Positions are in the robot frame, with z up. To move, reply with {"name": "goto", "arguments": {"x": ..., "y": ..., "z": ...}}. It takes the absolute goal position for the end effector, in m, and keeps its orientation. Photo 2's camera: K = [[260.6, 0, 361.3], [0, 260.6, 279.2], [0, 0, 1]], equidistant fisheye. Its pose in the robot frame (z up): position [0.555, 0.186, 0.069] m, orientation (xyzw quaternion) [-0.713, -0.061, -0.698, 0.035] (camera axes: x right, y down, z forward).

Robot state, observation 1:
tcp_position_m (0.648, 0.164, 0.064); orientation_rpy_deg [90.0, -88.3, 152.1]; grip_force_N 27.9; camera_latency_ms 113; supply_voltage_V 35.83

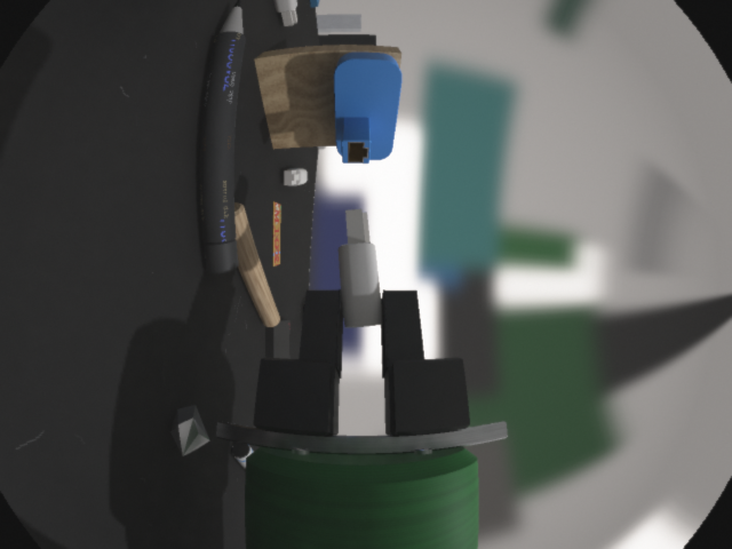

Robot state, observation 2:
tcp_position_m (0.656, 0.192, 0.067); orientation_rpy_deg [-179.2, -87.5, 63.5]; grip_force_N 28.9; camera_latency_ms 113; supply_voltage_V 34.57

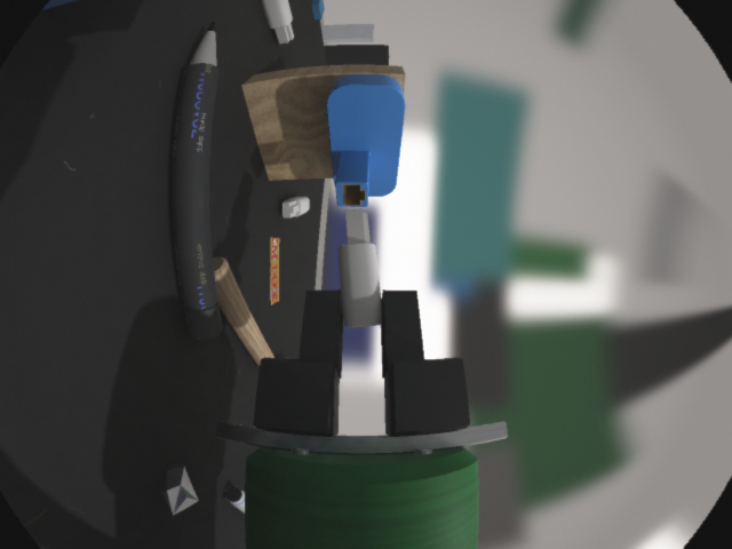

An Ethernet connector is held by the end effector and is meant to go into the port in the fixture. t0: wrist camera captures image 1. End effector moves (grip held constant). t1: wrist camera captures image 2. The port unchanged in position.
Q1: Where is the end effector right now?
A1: (0.656, 0.192, 0.067)
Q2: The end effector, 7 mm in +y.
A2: {"name": "goto", "arguments": {"x": 0.656, "y": 0.199, "z": 0.067}}
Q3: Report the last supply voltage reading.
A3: 34.57 V
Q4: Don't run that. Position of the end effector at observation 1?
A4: (0.648, 0.164, 0.064)
